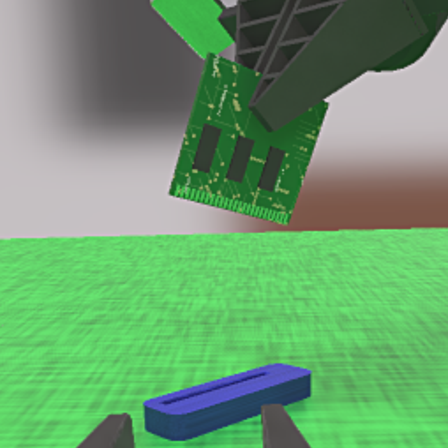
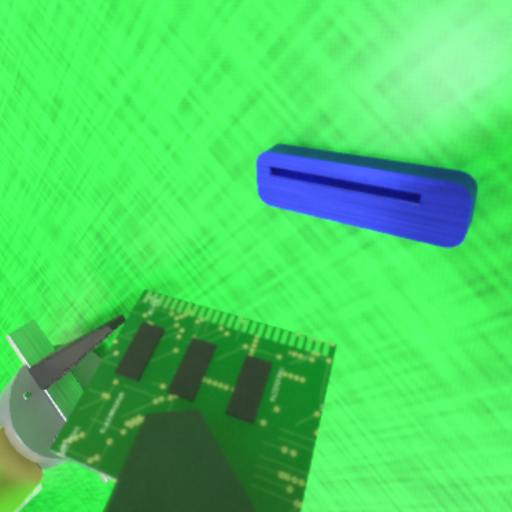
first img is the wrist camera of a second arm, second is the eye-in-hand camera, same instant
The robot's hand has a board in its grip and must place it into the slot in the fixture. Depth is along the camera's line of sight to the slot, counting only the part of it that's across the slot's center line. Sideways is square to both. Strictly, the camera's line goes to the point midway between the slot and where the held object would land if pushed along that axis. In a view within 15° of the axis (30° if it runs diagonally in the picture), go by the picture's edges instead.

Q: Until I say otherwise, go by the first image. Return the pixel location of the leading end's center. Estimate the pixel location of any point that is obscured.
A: (232, 211)

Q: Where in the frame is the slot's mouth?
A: (218, 386)

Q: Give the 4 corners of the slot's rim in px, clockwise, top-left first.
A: (160, 402), (264, 371), (269, 372), (165, 404)

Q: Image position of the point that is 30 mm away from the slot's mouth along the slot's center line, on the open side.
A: (215, 309)

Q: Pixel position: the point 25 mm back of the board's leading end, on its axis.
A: (254, 138)

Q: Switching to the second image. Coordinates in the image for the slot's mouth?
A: (337, 184)

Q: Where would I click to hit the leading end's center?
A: (234, 316)

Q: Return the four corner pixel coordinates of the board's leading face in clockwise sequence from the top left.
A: (146, 289), (334, 343), (333, 346), (147, 292)

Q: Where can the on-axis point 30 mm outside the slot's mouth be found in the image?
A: (297, 221)

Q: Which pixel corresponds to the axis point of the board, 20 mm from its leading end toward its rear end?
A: (204, 387)

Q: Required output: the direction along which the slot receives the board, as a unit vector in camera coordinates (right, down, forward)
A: [0.60, -0.39, 0.70]

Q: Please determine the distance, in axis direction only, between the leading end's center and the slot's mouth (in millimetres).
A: 66.0 mm

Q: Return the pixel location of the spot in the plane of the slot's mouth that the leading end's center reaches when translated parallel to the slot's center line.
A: (336, 210)

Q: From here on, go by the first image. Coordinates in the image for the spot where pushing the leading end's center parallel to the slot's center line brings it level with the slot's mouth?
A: (237, 392)

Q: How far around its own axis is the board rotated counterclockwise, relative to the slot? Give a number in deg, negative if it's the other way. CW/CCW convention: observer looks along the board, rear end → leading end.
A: -8

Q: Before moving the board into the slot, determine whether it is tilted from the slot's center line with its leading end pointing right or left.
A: left

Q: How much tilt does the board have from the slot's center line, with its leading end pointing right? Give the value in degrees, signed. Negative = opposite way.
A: -19

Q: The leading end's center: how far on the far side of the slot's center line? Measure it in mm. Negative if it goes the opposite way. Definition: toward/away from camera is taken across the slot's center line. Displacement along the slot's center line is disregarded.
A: -7.6

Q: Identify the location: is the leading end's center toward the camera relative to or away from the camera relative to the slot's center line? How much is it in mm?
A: toward, 7.6 mm

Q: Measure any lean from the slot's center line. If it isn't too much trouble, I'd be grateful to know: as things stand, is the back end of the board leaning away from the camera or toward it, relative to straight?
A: Toward

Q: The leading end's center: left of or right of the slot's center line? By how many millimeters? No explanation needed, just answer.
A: right, 7.2 mm

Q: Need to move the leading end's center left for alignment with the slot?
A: yes

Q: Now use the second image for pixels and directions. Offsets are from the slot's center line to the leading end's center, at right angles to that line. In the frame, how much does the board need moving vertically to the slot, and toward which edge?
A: 6.5 mm, toward the top edge

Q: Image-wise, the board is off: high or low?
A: Low
